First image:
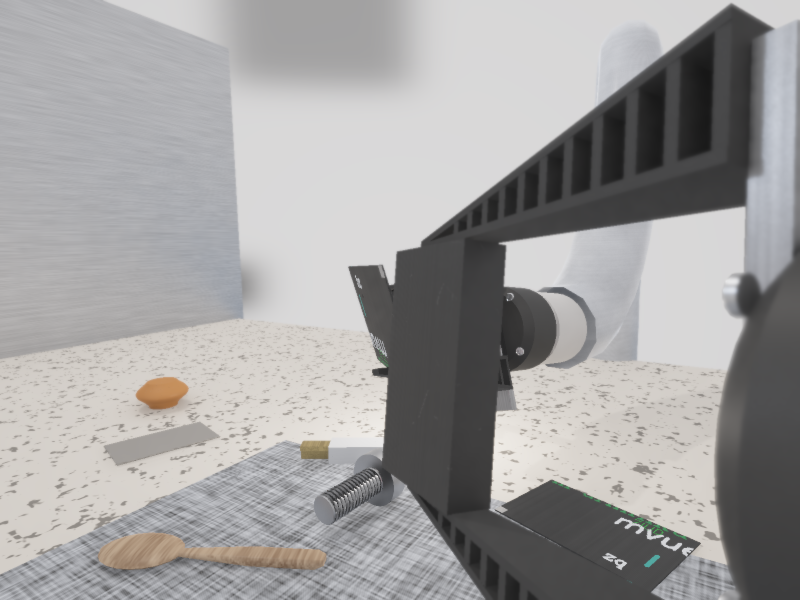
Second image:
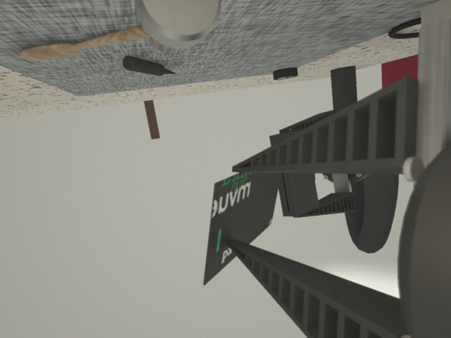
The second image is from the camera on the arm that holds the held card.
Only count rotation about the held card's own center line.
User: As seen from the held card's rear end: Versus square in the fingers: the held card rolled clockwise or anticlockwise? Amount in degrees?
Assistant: clockwise, 13 degrees
